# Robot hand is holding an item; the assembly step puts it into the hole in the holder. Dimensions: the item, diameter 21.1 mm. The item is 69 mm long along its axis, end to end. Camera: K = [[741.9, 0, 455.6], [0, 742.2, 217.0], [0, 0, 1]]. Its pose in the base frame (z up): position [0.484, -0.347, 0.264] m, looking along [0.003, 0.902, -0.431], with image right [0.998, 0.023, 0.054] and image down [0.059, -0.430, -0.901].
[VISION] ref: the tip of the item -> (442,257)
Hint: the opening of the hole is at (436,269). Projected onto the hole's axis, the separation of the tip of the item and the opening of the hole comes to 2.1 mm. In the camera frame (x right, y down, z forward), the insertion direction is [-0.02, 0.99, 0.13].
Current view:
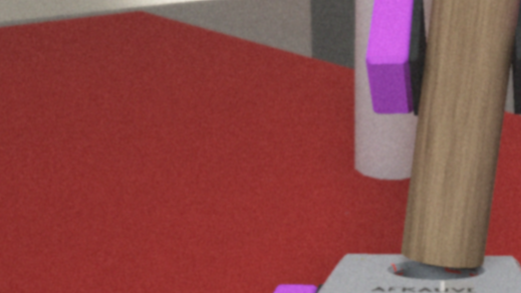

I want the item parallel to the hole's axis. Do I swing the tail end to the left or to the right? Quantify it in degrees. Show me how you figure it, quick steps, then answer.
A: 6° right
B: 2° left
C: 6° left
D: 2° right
Tip at (442,257)
50 mm back along its center line: (468,58)
If it were straight, that would be at (445,56)
The difference has a component of 22.9 px to the right
At about 4.09 px/mm, that's 22.9 / 4.09 = 5.6 mm
Its tail end leans asin(5.6 / 50) = 6° that way, so its tip points to the left
Answer: C
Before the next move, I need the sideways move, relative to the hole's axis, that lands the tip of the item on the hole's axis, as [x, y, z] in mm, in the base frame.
[-1.4, -4.5, 1.4]
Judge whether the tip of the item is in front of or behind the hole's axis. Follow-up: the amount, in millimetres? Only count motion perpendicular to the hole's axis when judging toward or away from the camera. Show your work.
Tip at (442,257), hole at (436,269)
Gap along the axis ≈ 2.1 mm
Pushed straight in, it lands at (442,265)
Its miss has a component of 3.8 px away from the viewer
Scale that way ≈ 0.8 px/mm
Offset = 3.8 / 0.8 = 4.7 mm
Answer: 4.7 mm behind
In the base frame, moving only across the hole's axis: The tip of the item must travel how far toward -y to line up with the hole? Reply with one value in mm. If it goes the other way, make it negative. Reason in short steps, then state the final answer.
Move to the right ≈ -1.5 mm, along [1.00, 0.04, 0.03]
Move away from the viewer ≈ -4.7 mm, along [-0.02, 0.95, -0.31]
y: -1.5 × 0.04 + -4.7 × 0.95 = -4.5 mm
Answer: +4.5
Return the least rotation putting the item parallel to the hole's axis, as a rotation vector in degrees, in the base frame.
[0, -6, 2]
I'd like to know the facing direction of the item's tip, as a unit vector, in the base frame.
[-0.07, -0.30, -0.95]
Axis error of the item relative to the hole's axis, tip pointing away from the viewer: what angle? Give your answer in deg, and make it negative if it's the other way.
+1
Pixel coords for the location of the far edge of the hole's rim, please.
(436,261)
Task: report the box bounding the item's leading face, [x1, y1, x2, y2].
[401, 248, 483, 267]
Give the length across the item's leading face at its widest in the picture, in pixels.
83
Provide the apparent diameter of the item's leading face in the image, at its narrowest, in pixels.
16
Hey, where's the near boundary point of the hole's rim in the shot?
(436,278)
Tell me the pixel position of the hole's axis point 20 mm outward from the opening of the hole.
(437,188)
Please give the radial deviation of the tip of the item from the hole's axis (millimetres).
4.9
